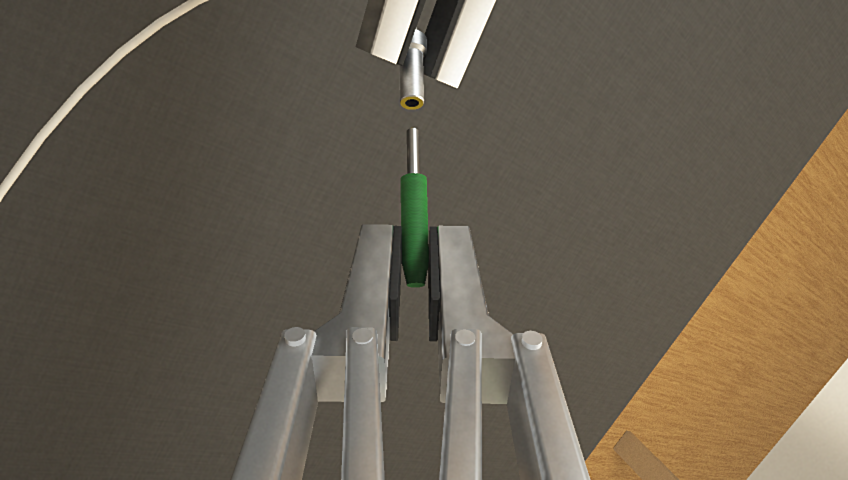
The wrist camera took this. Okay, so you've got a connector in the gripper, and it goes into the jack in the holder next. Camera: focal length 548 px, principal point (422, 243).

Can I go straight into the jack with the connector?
Yes. It's lined up and straight, so push it straight in.
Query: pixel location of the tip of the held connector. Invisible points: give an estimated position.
(412, 129)
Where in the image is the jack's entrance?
(412, 103)
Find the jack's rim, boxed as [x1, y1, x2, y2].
[405, 98, 419, 107]
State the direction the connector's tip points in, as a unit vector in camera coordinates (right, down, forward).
[-0.02, -0.94, 0.34]
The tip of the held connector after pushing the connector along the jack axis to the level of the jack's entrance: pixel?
(412, 103)
